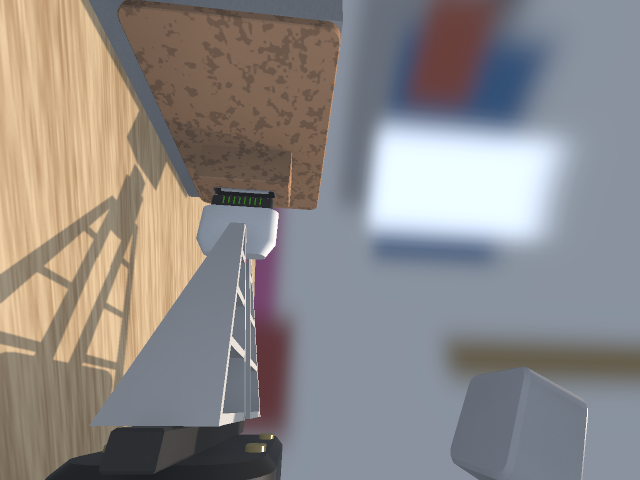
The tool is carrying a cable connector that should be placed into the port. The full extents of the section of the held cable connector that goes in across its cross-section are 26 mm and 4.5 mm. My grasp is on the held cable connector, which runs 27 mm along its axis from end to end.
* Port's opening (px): [244, 193]
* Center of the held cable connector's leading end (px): [243, 199]
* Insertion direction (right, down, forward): [0.02, -0.88, 0.48]
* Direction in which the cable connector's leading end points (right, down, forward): [0.03, -0.90, 0.43]
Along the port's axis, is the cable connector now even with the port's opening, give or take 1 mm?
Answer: No
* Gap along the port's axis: 3.3 mm
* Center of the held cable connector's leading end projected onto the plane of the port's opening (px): [244, 193]
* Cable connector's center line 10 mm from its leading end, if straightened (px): [240, 218]
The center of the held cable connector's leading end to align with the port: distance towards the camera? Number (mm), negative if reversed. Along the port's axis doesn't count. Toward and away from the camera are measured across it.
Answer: 0.0
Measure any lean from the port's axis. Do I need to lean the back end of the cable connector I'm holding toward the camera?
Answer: Yes.
